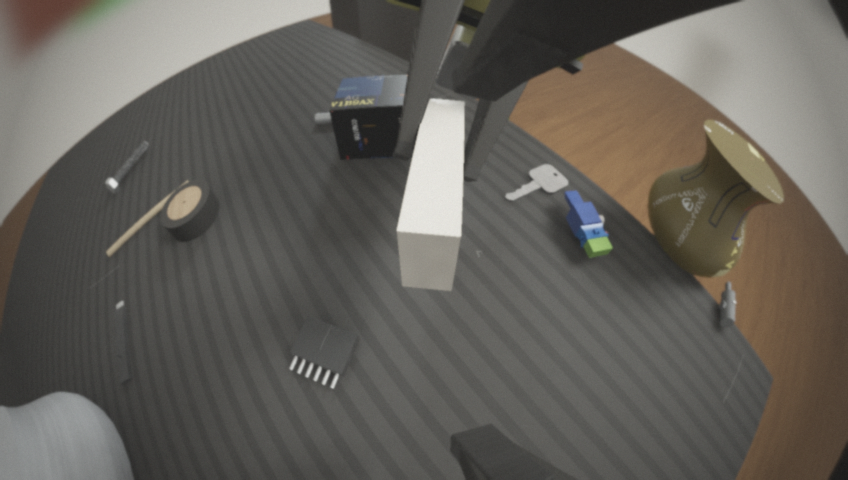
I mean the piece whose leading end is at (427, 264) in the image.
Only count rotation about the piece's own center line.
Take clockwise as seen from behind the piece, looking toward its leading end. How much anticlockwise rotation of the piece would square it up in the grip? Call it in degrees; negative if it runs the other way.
18
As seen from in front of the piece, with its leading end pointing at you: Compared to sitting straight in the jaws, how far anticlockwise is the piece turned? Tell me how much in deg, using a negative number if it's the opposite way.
18
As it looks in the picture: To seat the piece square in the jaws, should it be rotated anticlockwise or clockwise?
clockwise
